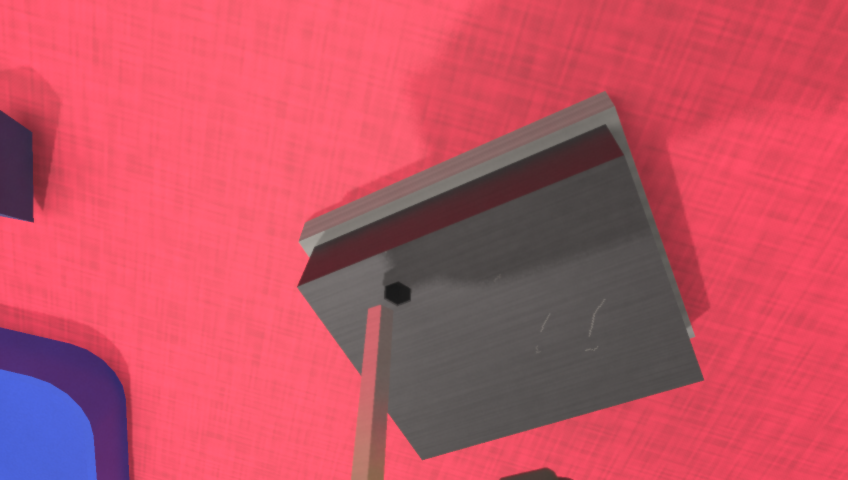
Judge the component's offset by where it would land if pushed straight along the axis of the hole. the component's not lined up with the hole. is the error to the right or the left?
to the left
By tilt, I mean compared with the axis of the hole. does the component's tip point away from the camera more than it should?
no
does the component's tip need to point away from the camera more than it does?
yes
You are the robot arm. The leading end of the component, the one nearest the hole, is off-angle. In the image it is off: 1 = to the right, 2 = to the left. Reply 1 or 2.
2
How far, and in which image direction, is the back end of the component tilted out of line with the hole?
5° to the right
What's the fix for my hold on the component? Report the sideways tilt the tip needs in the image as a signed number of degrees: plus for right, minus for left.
5°
